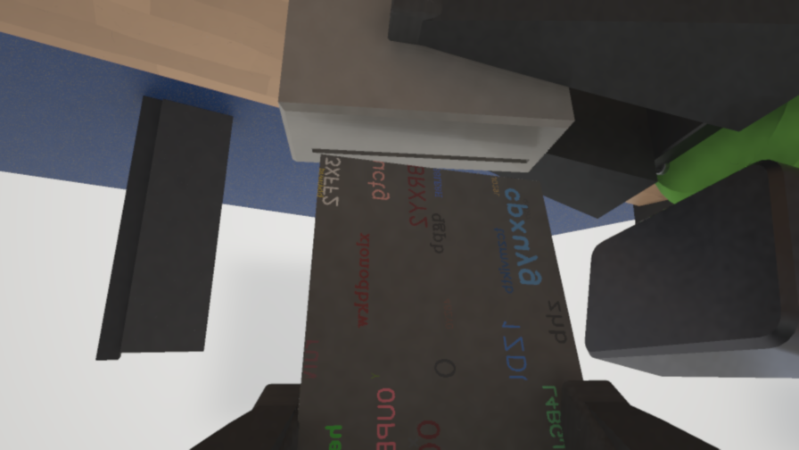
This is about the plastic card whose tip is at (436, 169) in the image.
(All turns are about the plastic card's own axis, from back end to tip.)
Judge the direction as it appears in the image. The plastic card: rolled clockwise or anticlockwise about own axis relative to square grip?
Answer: clockwise
